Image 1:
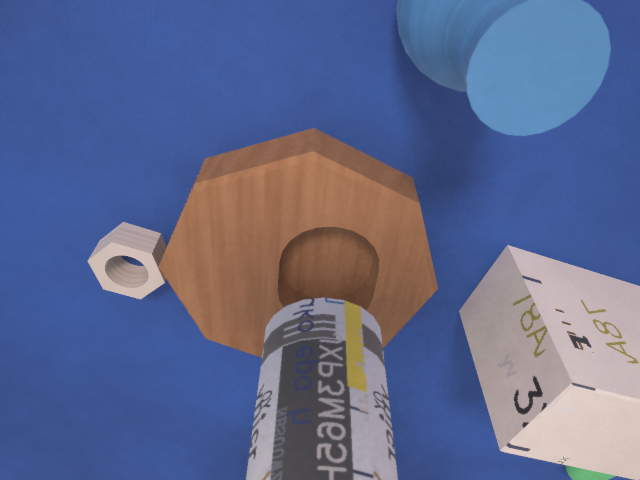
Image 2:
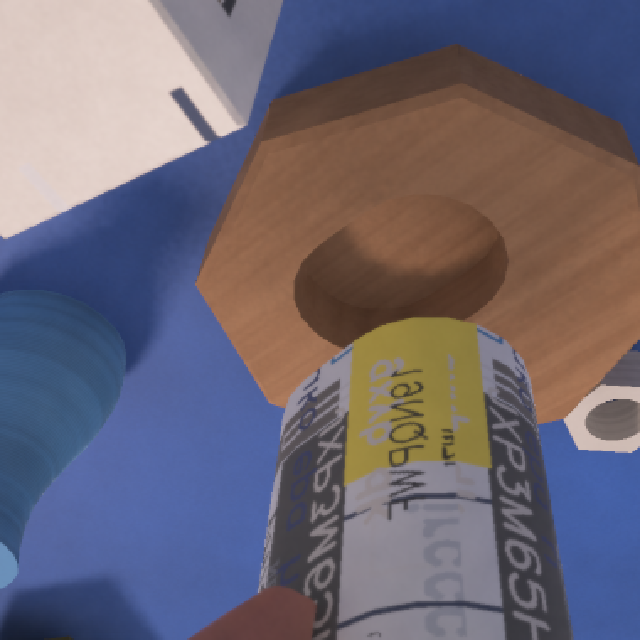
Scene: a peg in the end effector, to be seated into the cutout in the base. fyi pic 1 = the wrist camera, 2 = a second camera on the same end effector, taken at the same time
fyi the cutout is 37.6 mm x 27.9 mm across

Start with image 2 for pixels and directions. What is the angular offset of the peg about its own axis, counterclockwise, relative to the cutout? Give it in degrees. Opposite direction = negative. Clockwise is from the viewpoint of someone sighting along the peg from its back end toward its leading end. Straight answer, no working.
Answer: 5.4

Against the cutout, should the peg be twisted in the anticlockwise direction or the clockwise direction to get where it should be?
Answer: clockwise

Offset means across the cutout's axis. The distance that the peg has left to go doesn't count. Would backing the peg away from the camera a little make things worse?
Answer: Yes

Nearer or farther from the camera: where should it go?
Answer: nearer

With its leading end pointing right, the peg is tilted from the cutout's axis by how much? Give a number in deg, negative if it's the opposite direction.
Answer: 0.0

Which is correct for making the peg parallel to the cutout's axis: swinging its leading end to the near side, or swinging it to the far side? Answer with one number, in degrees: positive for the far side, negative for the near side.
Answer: 0.0
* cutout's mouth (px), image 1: (327, 280)
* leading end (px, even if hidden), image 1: (323, 350)
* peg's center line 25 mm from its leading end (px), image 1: (322, 445)
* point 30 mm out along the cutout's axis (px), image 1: (327, 364)
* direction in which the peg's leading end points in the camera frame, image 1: [0.00, -0.61, 0.79]
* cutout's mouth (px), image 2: (399, 280)
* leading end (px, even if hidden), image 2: (404, 401)
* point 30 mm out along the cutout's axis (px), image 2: (399, 421)
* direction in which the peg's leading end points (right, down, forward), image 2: [0.00, -0.61, 0.79]
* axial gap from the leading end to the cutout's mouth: 25.7 mm
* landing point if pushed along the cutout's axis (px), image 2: (403, 284)
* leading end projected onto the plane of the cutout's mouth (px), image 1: (323, 280)

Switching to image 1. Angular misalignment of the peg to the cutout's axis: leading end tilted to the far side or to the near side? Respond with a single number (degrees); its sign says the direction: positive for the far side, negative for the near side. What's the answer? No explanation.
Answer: 0.0
